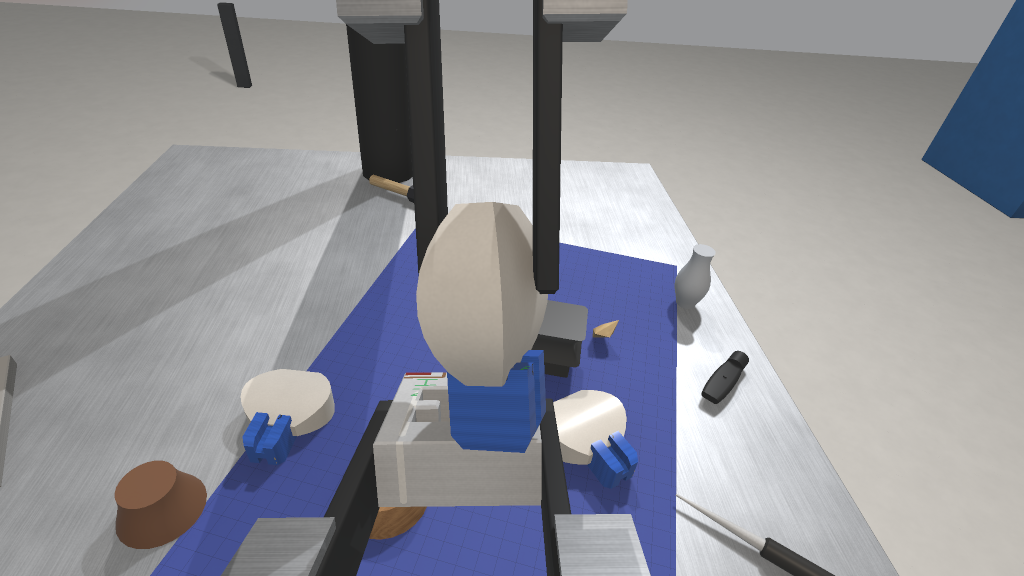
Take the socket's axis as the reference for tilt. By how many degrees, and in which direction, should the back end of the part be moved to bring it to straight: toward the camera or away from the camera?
9.5°, toward the camera

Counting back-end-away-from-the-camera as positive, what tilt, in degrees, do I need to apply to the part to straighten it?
-9.5 degrees

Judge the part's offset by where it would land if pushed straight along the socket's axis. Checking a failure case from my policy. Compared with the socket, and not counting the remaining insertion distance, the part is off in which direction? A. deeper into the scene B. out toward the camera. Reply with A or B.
B

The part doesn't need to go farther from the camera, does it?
Yes, it does.

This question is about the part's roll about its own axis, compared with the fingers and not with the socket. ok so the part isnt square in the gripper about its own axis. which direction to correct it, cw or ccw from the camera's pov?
ccw

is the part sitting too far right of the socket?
yes

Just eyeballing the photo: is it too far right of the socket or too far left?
It's too far right.

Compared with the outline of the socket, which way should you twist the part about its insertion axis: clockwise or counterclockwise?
Twist it counterclockwise.
